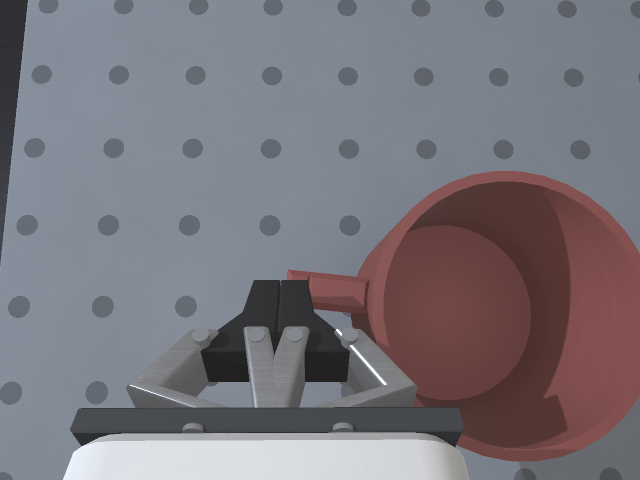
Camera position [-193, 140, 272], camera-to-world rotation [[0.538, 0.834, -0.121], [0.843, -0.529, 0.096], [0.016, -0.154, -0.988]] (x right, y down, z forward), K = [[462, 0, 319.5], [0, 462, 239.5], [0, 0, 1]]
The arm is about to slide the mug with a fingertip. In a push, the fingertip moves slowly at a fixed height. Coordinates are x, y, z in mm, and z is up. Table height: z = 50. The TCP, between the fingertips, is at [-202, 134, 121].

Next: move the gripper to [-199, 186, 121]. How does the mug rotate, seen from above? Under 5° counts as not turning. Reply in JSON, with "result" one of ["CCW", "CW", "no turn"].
{"result": "CW"}
